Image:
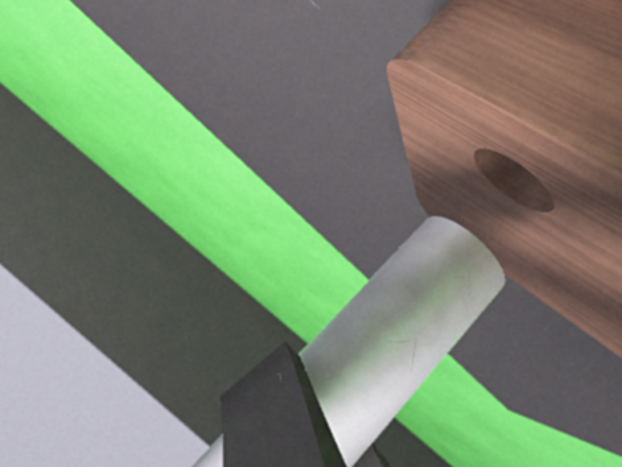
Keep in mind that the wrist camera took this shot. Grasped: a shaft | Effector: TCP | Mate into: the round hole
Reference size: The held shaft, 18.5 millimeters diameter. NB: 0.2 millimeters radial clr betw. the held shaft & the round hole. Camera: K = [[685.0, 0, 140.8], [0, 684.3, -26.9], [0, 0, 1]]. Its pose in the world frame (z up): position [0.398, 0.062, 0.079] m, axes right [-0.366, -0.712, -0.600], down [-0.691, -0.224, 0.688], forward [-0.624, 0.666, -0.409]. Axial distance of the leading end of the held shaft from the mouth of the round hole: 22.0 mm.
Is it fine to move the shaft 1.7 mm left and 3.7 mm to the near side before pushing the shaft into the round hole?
Not yet. That move goes the wrong way. Swing the shaft's rear end 9 deg to the far side, pivoting on its leading end. Move the shaft 1.7 mm left and 3.7 mm to the far side. Then guide it straight in.
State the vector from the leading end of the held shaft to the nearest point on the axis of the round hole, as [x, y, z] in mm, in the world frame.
[-3.1, 2.6, -0.6]
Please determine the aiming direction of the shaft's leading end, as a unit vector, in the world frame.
[-0.16, -0.19, -0.97]
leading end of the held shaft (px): [462, 252]
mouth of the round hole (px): [512, 180]
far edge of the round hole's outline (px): [502, 192]
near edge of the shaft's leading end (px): [476, 237]
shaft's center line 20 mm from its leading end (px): [404, 318]
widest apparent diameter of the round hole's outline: 97 px
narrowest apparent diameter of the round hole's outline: 33 px
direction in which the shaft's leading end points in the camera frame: [0.77, -0.51, 0.37]
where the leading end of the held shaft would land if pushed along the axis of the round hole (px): [523, 180]
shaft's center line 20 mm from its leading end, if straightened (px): [403, 323]
